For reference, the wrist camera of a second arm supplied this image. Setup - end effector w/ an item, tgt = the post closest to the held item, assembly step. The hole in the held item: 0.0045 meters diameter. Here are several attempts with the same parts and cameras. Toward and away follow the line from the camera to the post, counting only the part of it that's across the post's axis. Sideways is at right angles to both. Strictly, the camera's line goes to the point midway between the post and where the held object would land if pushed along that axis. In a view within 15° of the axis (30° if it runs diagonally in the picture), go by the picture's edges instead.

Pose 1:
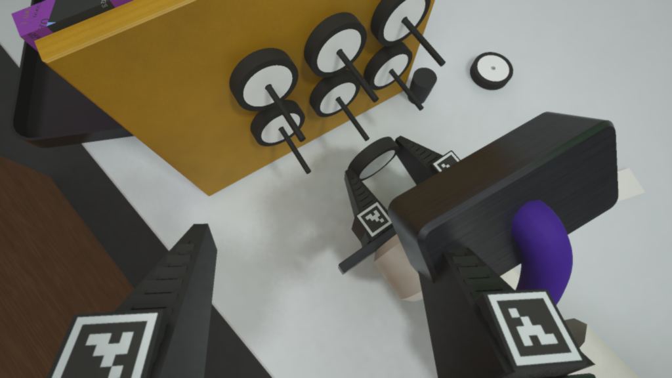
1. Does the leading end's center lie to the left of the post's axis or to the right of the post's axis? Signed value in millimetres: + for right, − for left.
-5.1
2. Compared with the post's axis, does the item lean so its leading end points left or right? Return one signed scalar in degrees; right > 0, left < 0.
-3
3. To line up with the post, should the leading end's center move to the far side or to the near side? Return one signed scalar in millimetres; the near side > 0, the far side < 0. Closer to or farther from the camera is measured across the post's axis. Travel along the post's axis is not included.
3.4
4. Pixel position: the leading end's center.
(369, 154)

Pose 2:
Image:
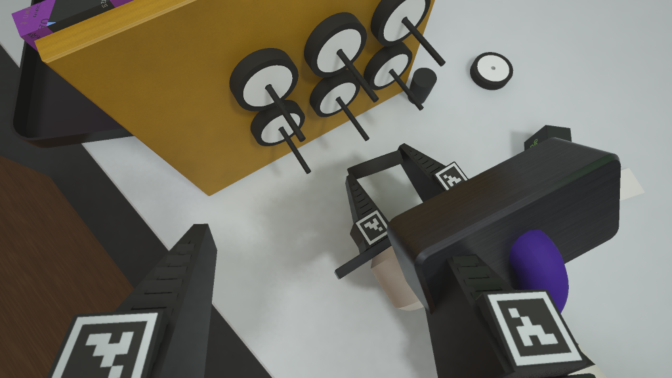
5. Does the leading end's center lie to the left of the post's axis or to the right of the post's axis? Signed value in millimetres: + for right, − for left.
-4.9
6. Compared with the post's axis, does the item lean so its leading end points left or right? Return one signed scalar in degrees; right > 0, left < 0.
16
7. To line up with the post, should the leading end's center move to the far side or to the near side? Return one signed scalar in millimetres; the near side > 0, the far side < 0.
2.8
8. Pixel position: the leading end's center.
(372, 159)

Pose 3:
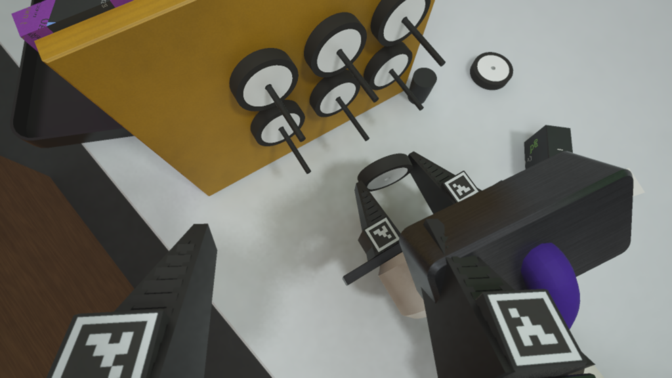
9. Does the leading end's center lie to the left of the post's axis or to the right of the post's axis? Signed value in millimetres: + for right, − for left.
-3.0
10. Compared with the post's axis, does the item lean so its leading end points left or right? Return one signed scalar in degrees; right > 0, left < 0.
10
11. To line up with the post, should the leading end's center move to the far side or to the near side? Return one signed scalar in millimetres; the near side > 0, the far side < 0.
8.3
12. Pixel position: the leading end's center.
(382, 167)

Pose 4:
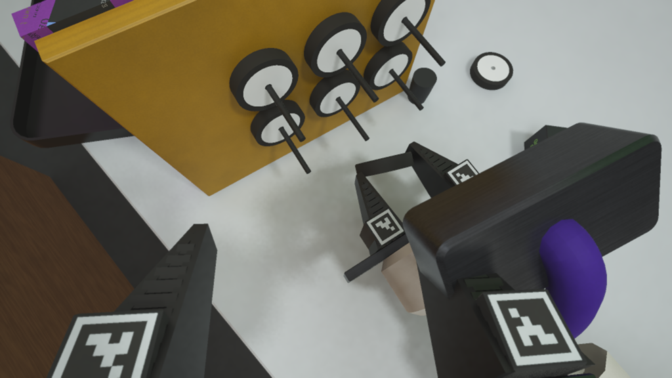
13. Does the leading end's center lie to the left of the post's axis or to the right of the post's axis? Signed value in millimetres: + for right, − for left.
1.0
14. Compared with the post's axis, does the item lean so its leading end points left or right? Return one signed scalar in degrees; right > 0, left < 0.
23
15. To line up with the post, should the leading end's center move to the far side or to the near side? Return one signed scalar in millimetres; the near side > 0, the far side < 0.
-2.6
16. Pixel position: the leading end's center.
(382, 158)

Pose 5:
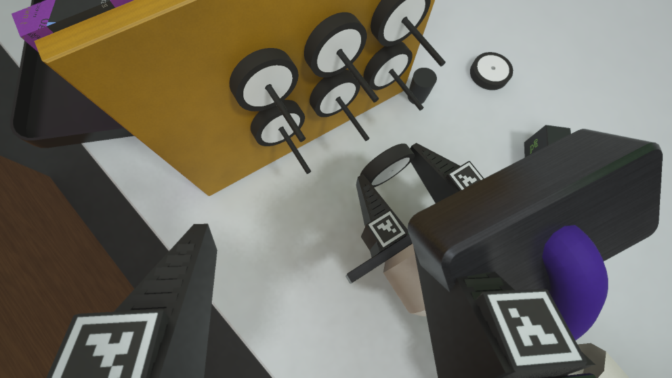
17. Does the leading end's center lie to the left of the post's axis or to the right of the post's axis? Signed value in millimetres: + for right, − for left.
0.0
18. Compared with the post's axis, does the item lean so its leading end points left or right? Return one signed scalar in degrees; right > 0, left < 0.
0
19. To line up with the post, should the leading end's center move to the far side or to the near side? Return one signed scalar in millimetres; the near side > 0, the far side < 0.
0.0
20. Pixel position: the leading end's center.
(382, 161)

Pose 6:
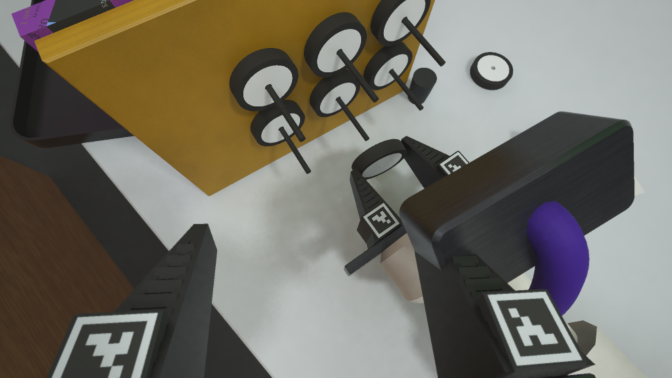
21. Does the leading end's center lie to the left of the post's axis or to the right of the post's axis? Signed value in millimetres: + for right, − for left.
-1.4
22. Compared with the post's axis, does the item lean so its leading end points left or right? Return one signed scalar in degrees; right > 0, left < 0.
6
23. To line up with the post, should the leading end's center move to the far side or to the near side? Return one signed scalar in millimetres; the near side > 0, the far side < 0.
3.0
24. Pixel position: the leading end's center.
(375, 154)

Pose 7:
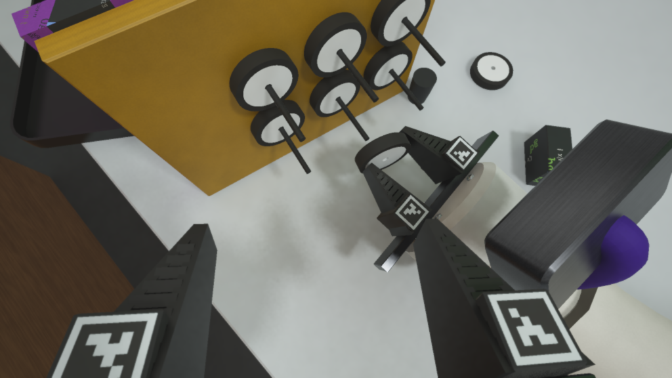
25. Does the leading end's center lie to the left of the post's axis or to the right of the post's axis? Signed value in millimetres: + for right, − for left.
3.3
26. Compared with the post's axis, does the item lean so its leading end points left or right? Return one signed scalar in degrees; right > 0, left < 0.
8
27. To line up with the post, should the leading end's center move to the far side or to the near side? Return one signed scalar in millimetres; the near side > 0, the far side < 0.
1.3
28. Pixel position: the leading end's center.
(379, 148)
